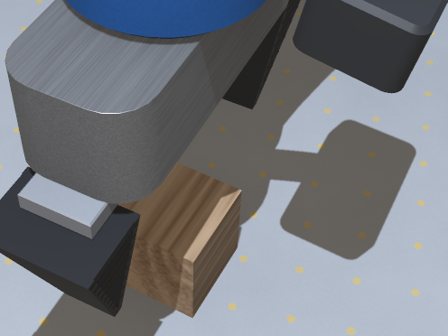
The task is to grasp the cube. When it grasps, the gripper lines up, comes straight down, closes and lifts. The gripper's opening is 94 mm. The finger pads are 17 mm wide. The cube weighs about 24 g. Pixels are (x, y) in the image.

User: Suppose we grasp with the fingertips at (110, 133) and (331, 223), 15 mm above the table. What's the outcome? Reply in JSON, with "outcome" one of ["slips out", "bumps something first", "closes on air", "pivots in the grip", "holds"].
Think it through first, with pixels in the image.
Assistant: Way in: clear.
Between the pads: nothing. They close 7 mm to the side of it.
Answer: {"outcome": "closes on air"}
